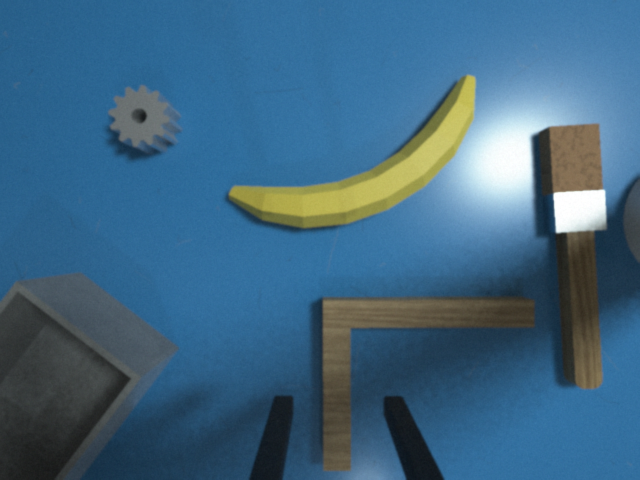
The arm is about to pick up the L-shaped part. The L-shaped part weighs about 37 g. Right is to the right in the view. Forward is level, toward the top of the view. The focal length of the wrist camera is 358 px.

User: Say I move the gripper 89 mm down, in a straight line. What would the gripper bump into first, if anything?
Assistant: Nothing

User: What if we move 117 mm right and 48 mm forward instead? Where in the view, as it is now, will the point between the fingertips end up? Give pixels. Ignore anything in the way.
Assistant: (613, 292)

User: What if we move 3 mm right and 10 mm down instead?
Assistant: (344, 394)

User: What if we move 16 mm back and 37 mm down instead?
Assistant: (335, 402)

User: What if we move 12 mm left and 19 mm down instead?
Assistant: (311, 386)
